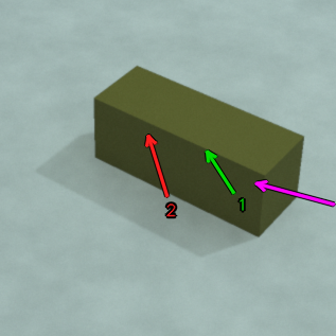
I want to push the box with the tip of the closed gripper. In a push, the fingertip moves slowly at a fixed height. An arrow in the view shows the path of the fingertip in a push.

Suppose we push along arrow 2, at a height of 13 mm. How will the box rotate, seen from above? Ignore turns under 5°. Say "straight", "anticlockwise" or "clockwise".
clockwise
